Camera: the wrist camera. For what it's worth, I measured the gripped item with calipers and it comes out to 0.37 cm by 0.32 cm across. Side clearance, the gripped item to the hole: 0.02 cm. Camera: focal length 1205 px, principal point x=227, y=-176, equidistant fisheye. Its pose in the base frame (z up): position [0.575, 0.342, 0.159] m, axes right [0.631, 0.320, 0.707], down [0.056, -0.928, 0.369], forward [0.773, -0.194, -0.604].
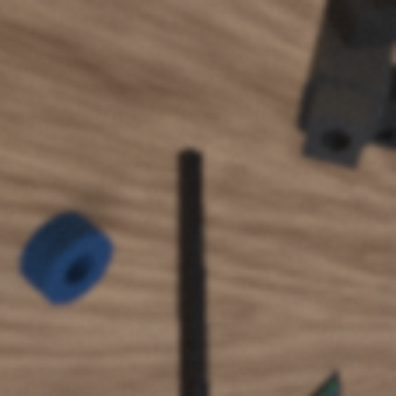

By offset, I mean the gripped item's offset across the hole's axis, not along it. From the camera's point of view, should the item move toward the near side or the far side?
Toward the near side.
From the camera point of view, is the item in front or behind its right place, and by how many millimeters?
Behind, 7.3 mm
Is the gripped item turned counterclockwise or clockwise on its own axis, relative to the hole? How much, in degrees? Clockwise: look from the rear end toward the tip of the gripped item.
Can't tell exactly from this view: probably between 20° clockwise and 17° counterclockwise. A closer look or another angle would help.
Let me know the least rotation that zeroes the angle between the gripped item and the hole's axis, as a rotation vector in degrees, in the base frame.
[3, -14, -4]
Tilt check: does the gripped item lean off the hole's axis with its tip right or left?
Left
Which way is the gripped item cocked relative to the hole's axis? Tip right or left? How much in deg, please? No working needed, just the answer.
14° left
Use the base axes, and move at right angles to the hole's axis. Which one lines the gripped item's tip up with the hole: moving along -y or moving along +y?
+y
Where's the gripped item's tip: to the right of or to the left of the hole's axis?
Left
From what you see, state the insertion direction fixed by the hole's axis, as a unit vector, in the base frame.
[0.77, 0.33, -0.55]
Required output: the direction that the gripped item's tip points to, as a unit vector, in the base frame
[0.59, 0.34, -0.73]
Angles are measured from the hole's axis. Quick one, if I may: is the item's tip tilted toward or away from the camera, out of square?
Toward
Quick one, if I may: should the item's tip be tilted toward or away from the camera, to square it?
Away
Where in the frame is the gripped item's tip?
x=189, y=155
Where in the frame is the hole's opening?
x=334, y=141
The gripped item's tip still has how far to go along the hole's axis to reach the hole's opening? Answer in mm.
1.4 mm
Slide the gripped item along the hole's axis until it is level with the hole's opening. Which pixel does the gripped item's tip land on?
x=192, y=148
